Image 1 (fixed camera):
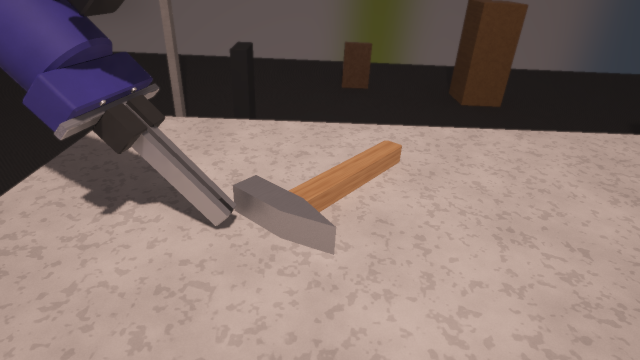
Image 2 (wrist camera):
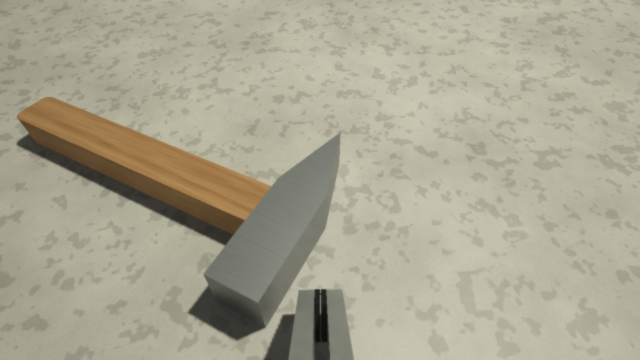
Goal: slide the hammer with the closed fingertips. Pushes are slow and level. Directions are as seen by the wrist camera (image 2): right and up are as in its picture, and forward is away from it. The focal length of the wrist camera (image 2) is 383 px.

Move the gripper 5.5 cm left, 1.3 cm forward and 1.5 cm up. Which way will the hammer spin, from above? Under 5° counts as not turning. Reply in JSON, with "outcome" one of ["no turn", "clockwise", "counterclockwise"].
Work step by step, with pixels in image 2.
The push goes from (320, 307) to (198, 264).
In image 2, it goes mostly left.
The center of mass is at (268, 220).
The push's line passes below the center of mass.
Pushing left, below the center of mass, turns it clockwise.
Answer: {"outcome": "clockwise"}
